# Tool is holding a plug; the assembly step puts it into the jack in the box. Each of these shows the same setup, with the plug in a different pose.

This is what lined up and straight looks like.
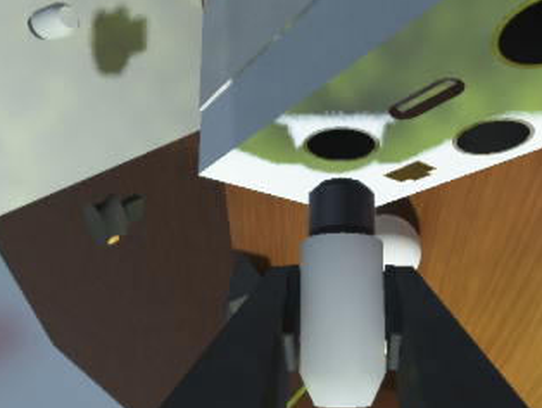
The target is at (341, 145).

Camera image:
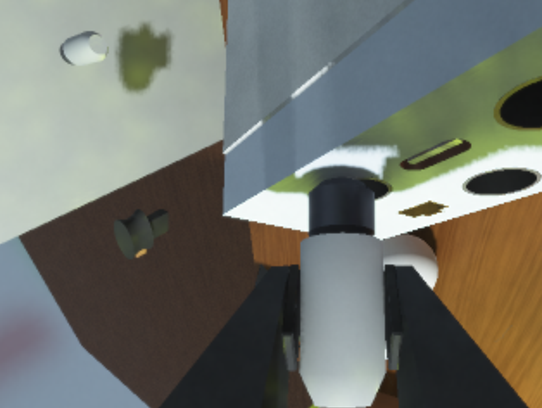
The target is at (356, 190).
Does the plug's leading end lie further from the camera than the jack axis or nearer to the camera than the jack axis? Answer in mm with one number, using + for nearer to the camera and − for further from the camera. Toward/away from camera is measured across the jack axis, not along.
8.0

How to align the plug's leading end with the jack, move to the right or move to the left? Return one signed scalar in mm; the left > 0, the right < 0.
-3.7

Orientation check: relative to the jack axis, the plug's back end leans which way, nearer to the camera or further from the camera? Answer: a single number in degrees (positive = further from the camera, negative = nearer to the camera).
0

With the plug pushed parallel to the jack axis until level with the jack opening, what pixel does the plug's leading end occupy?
(341, 178)

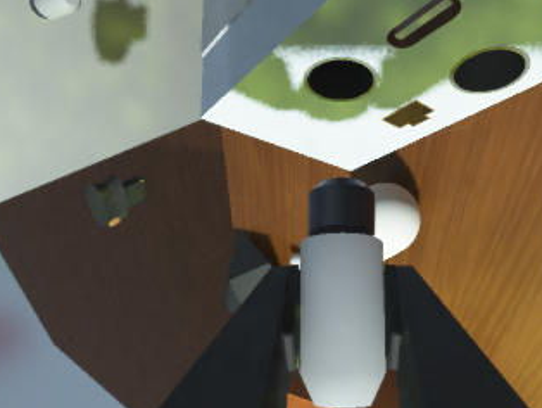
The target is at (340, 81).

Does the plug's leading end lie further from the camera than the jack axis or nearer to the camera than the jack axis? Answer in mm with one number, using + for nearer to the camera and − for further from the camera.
-0.3

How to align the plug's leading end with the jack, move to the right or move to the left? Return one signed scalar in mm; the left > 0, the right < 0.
0.0

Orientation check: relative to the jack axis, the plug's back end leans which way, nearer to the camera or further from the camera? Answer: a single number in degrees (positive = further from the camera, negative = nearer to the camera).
0

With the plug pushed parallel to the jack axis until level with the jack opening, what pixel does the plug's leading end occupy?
(340, 81)

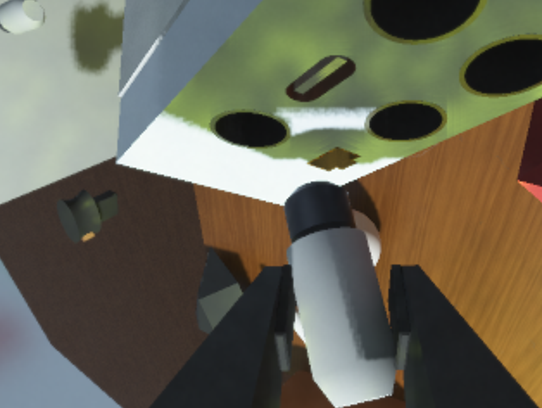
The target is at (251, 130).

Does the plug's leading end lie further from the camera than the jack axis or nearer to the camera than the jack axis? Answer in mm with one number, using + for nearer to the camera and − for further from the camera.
-4.8

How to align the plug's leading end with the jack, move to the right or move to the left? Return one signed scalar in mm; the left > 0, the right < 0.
14.9

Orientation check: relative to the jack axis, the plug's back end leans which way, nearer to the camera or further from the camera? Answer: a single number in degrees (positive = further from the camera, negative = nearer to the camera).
-8

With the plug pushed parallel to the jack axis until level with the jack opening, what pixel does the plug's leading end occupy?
(313, 143)

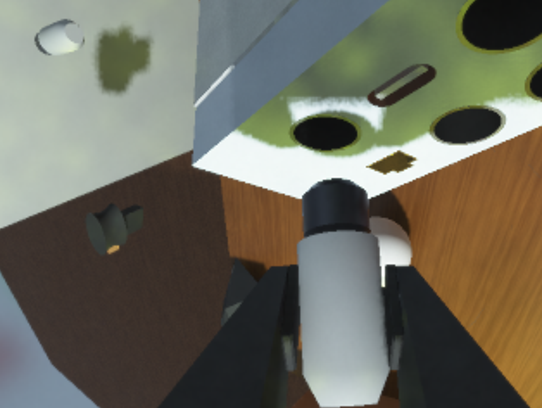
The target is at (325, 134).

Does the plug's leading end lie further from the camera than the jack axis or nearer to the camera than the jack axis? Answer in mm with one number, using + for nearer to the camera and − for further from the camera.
4.5

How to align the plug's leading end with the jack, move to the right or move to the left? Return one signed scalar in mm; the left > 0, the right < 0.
2.1

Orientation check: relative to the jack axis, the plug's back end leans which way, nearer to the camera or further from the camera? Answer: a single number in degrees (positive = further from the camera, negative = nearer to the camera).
0

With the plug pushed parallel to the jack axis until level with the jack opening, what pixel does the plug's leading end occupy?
(333, 124)

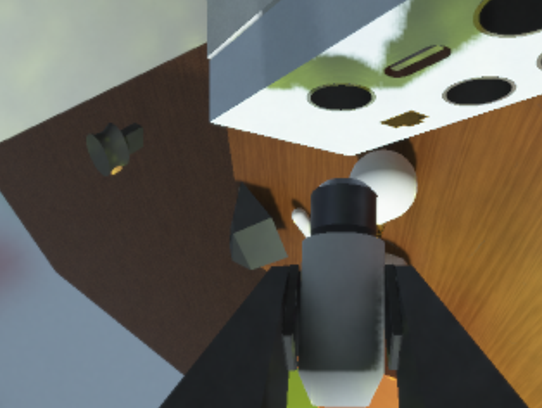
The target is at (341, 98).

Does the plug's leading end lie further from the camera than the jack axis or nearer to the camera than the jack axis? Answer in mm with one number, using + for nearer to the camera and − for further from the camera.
12.5

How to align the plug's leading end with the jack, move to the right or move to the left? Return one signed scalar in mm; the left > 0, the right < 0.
0.7

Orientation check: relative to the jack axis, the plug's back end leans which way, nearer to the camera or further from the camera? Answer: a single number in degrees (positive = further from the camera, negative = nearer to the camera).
-10

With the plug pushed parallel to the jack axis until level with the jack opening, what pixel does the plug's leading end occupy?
(343, 76)
